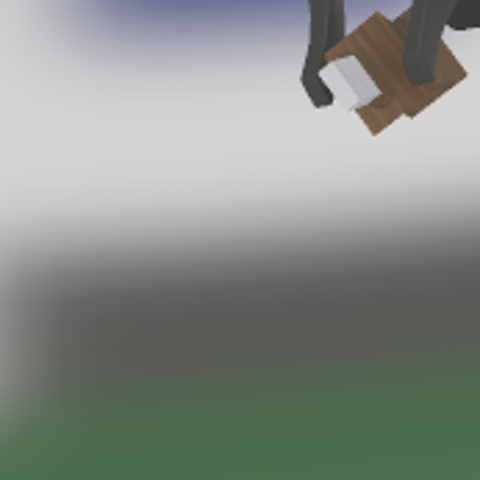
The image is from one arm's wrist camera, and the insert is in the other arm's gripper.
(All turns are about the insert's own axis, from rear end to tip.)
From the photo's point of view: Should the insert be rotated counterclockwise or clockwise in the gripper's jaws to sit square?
clockwise
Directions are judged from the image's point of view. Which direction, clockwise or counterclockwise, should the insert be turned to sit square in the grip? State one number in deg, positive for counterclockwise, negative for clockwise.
-25
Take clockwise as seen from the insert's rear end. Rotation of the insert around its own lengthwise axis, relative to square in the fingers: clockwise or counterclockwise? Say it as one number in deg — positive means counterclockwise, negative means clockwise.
-25
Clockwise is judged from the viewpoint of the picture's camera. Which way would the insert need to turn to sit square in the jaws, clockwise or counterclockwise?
clockwise
